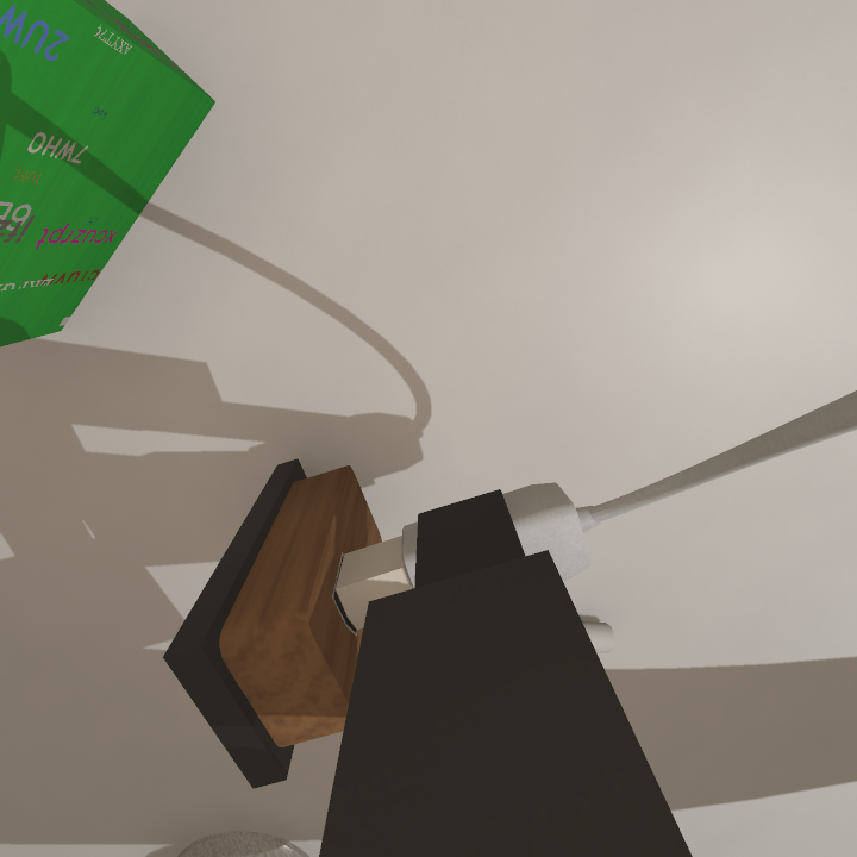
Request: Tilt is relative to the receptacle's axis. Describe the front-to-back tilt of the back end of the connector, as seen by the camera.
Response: Leaning away from the camera
